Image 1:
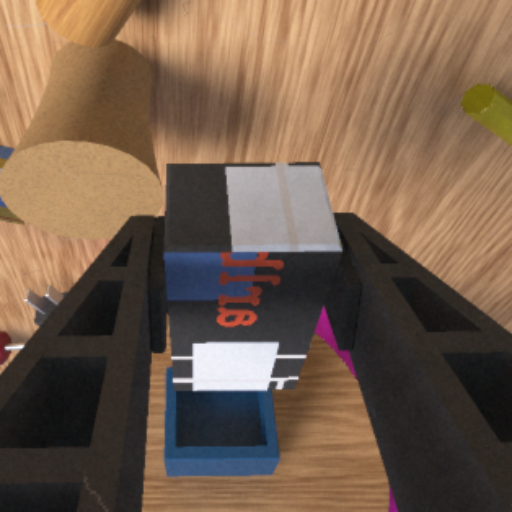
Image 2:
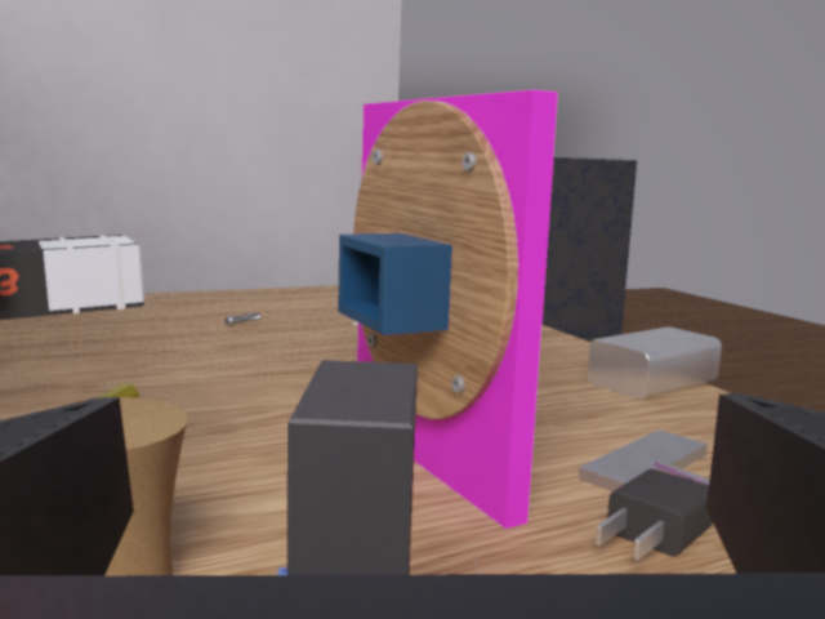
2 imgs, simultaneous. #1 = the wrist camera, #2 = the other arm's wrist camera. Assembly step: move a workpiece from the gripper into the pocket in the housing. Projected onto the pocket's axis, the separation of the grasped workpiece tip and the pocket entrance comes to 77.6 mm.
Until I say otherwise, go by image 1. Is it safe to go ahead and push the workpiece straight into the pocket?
Not yet. Swing the workpiece's back end 2° toward the bottom of the picture, pivoting on its tip. Shift the workpiece 7.8 mm toward the top of the picture. Then slide it straight in.
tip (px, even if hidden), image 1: (231, 350)
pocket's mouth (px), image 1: (219, 410)
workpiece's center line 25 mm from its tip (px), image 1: (236, 301)
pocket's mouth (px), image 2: (359, 282)
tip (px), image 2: (134, 268)
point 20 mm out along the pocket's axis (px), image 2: (307, 284)
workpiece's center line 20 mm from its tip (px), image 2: (65, 274)
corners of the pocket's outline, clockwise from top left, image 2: (342, 245), (380, 256), (378, 321), (341, 304)
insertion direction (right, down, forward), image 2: [0.88, -0.06, 0.47]
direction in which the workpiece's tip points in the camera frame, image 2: [0.88, -0.10, 0.46]
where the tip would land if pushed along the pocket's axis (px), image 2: (360, 260)
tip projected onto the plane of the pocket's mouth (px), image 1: (220, 434)
